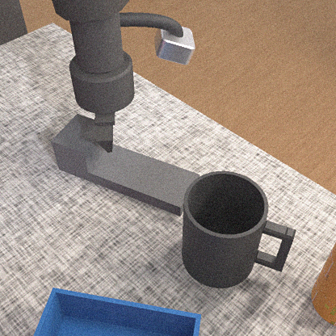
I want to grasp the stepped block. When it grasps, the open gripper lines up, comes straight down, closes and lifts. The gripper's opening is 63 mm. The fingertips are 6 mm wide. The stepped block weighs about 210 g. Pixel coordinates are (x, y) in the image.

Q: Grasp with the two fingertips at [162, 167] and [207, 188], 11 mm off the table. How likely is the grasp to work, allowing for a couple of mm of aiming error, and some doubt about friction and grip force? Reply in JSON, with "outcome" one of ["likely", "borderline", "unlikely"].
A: {"outcome": "unlikely"}
